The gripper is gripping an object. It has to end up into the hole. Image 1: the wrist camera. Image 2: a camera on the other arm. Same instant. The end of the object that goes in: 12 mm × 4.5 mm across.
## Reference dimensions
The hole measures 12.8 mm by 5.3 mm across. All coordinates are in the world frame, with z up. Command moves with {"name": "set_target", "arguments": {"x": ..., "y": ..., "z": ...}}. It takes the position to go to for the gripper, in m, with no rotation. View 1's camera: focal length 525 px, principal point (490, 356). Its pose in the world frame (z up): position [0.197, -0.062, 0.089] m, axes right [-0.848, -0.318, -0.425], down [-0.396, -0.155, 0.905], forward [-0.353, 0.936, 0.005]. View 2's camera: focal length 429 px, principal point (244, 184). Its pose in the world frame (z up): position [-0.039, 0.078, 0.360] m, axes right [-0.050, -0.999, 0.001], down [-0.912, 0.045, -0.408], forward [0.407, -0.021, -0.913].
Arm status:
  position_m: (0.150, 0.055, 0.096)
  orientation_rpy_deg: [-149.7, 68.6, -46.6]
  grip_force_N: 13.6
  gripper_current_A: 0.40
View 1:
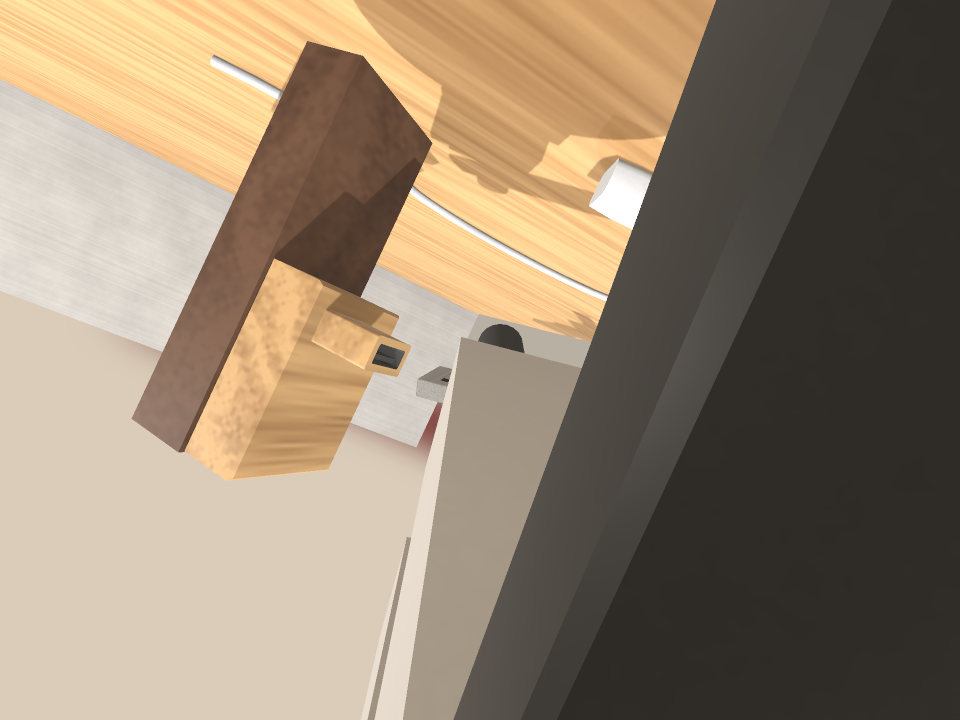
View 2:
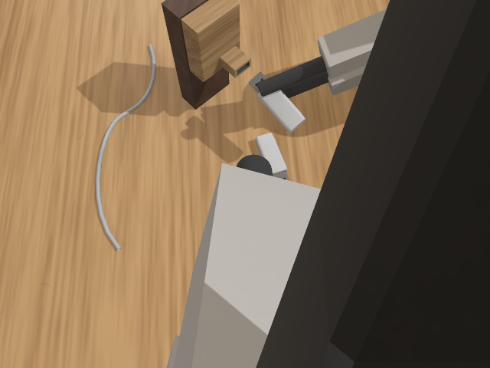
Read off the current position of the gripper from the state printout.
(0.150, 0.055, 0.096)
